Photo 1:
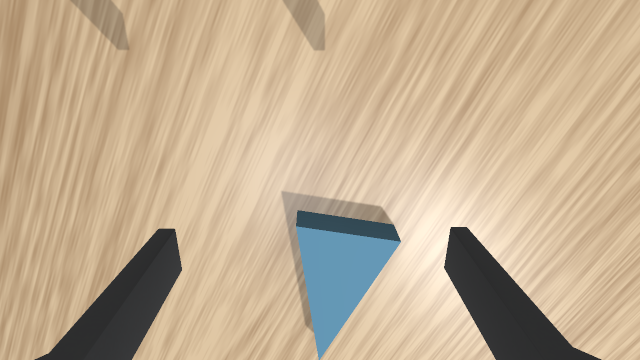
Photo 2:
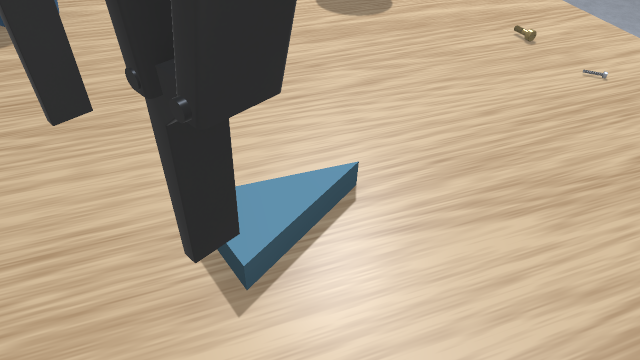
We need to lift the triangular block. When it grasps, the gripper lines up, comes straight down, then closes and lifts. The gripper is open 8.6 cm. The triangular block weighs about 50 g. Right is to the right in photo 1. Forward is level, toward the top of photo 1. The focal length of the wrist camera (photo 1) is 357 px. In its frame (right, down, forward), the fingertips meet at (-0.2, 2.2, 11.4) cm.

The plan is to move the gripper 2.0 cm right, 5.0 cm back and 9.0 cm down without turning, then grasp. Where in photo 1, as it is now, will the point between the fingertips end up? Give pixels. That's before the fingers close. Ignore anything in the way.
(346, 237)

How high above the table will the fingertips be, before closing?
0.3 cm

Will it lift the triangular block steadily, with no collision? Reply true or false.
true

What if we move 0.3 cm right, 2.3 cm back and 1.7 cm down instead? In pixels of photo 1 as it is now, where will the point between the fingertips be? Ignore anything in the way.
(322, 275)

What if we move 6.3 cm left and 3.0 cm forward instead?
(93, 163)

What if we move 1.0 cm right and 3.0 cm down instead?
(339, 207)

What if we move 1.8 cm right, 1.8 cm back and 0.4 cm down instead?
(365, 286)

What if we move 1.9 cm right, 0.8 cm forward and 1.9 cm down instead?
(366, 200)

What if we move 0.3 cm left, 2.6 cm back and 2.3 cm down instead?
(307, 273)

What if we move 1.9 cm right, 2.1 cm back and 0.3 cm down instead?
(366, 293)
